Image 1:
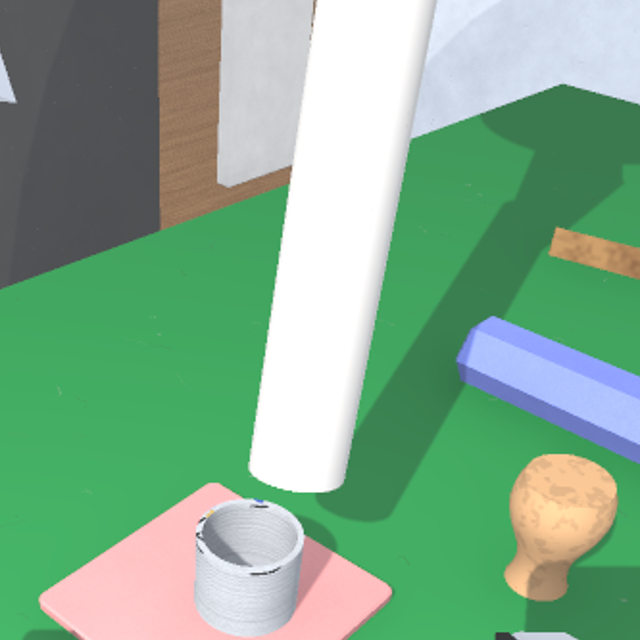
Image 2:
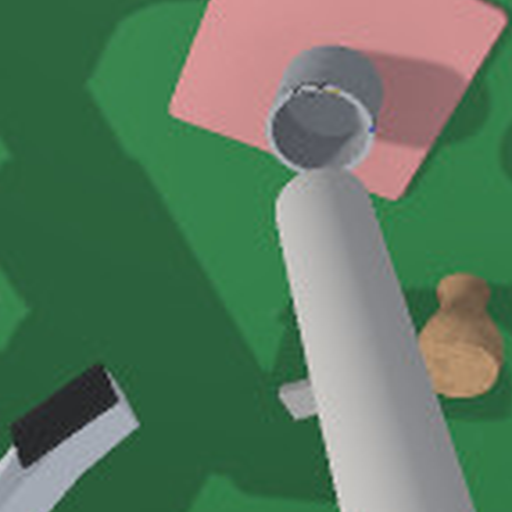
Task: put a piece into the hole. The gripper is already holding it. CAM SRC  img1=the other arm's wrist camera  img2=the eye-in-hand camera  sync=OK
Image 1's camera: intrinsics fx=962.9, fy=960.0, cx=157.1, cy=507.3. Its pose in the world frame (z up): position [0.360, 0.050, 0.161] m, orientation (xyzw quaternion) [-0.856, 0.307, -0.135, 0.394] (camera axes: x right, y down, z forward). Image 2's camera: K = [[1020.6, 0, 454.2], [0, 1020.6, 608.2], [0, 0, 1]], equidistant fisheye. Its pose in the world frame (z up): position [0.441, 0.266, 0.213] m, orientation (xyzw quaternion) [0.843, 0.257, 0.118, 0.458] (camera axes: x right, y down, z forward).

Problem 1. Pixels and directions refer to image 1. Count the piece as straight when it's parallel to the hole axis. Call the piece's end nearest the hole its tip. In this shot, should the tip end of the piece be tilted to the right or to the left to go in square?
It should be tilted to the right.
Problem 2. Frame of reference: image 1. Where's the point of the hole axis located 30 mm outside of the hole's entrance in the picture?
(258, 417)
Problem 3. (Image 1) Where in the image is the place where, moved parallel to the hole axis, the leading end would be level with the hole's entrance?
(289, 534)
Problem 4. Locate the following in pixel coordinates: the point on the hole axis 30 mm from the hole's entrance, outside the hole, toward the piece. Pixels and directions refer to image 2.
(297, 210)
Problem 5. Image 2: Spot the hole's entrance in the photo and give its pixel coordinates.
(319, 132)
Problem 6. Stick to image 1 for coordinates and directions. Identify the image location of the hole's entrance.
(249, 533)
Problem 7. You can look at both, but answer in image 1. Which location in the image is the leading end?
(296, 472)
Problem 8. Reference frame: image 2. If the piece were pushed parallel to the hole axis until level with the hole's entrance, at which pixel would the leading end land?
(332, 164)
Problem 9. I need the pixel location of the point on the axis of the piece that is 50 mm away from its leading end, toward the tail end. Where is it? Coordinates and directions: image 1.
(339, 216)
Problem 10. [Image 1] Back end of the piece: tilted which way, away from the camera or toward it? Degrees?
Away from the camera, 16°
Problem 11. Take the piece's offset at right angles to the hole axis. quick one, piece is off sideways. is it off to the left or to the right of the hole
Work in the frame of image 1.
to the right
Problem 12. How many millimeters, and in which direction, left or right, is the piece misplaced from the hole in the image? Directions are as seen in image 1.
8 mm, right
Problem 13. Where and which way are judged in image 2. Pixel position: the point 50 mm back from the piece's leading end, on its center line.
(367, 370)
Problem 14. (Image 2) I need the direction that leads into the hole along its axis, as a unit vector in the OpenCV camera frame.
[0.04, -0.83, 0.55]
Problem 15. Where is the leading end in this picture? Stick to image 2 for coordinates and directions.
(322, 206)
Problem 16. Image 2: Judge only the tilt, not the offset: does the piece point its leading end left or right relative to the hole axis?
left
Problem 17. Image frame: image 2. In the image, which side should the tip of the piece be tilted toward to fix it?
Right
